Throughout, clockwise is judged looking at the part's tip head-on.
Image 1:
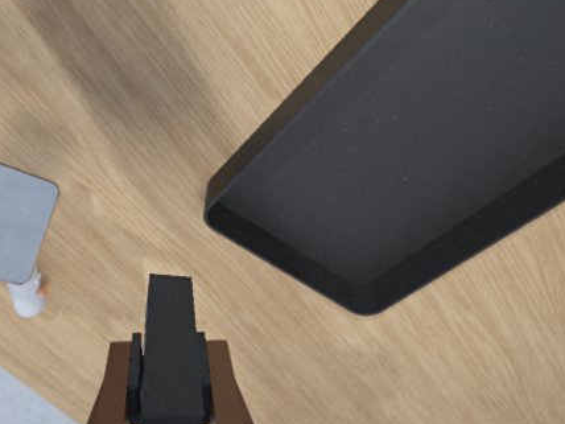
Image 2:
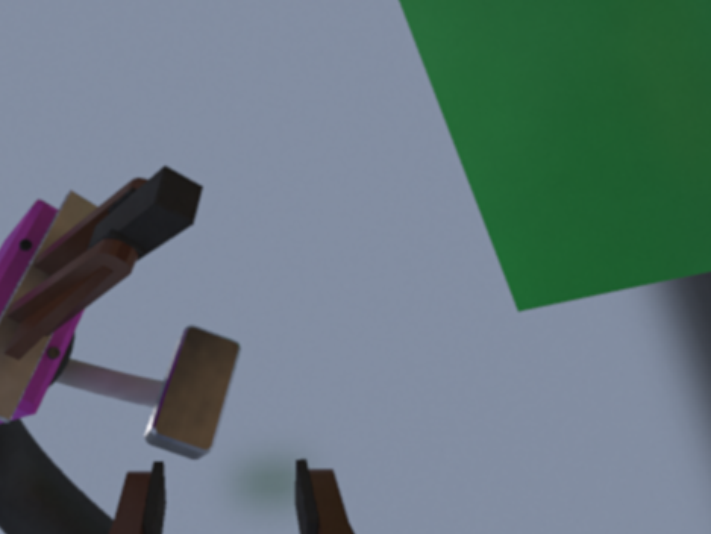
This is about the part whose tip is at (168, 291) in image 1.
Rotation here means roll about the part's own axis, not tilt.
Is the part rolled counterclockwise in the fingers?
Yes

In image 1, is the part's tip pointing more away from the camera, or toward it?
Away
